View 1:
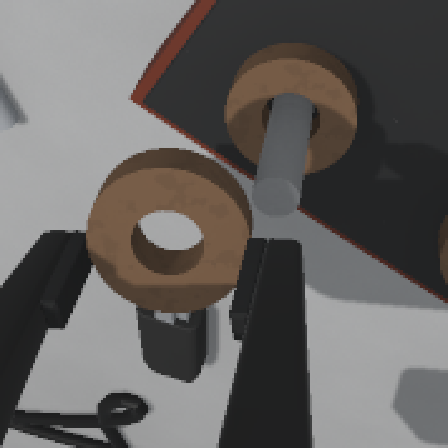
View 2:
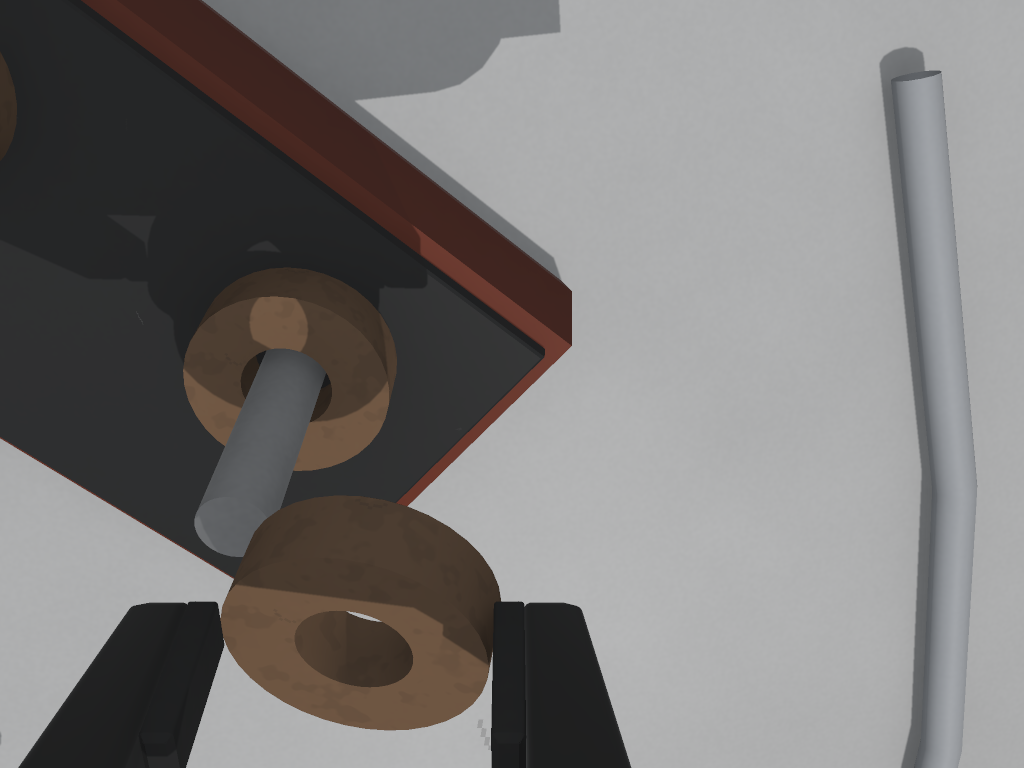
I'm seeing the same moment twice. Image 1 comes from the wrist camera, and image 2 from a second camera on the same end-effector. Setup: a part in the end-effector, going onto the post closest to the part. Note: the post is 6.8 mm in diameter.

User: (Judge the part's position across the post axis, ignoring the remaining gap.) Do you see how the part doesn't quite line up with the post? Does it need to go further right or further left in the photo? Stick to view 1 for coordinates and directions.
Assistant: It needs to go further right.

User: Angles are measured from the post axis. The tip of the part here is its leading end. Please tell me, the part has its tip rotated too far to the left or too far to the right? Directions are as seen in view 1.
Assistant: Too far to the left.

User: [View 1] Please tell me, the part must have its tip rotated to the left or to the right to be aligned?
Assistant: To the right.

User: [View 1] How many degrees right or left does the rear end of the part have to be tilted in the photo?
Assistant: 3° left.

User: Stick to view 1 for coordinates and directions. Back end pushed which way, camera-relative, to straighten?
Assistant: Away from the camera.

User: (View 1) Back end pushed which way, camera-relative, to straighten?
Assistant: Away from the camera.
